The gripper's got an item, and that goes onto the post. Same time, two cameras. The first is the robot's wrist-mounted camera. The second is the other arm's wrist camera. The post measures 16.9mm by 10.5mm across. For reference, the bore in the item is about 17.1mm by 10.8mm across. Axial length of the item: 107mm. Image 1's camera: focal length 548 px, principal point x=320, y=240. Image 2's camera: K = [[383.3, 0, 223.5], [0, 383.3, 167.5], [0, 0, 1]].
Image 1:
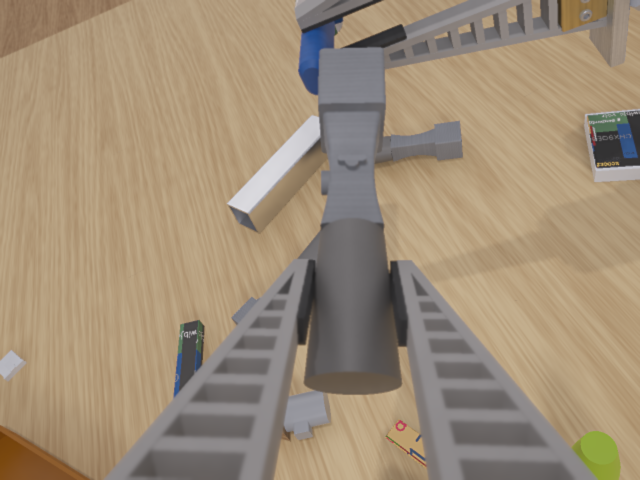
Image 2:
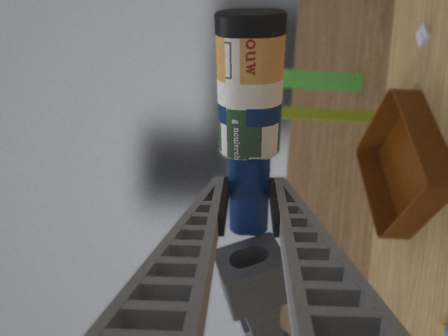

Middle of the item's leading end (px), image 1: x=351, y=76
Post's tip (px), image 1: x=315, y=81
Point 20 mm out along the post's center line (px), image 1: x=313, y=120
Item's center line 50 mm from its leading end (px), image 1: x=352, y=200
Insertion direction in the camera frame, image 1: [0.03, -0.83, 0.56]
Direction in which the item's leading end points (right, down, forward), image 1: [0.02, -0.91, 0.42]
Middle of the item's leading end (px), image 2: x=248, y=256
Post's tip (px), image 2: x=248, y=230
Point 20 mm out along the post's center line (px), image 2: x=248, y=264
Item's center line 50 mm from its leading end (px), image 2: x=264, y=329
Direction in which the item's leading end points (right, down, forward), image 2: [-0.18, -0.84, -0.52]
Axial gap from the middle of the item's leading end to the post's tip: 2 mm
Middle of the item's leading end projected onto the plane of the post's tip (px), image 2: x=248, y=251
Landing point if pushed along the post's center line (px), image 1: x=351, y=72
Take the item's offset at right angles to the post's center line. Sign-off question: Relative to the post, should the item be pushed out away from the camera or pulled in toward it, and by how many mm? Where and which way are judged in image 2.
Out away from the camera, 14 mm
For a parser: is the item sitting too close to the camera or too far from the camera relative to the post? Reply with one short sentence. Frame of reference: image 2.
It is too close to the camera.
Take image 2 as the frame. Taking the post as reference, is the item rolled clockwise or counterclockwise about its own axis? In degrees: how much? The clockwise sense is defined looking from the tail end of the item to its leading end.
Clockwise, 18°
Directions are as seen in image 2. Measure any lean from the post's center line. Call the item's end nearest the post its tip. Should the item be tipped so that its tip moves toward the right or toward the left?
Its tip should move toward the right.
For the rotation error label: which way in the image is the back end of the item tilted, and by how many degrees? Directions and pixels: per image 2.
Right, 9°
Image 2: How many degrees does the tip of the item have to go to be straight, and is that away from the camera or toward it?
3°, away from the camera
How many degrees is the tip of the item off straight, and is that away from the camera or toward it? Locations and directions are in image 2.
3°, toward the camera
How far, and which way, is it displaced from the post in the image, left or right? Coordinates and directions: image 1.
13 mm right
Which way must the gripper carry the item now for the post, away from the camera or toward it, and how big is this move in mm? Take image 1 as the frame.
Away from the camera, 5 mm.
